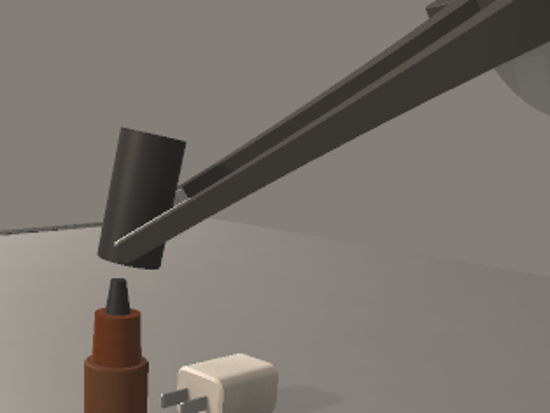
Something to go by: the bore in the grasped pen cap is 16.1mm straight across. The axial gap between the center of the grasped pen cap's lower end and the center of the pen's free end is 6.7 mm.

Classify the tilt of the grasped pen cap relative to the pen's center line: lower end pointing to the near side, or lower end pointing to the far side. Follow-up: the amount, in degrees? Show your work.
If it were straight, the grasped pen cap would be seen about 79° from end-on
It's seen about 82° from end-on
Its tail end leans 82 - 79 = 3° to the far side, so its lower end points to the near side
=> Near side, 3°

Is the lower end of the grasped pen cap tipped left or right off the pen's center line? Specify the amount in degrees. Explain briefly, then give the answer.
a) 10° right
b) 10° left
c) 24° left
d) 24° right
Lower end at (128, 261)
30 mm back along its center line: (149, 155)
If it were straight, that would be at (131, 153)
The difference has a component of 18.1 px right
At about 3.63 px/mm, that's 18.1 / 3.63 = 5.0 mm
Its tail end leans asin(5.0 / 30) = 10° that way, so its lower end points left
=> b
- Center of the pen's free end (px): (118, 279)
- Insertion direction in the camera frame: [-0.05, 0.95, 0.32]
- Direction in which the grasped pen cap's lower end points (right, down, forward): [-0.21, 0.94, 0.27]
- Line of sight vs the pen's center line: 78°
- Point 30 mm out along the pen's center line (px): (121, 176)
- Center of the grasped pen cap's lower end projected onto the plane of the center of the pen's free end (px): (128, 284)
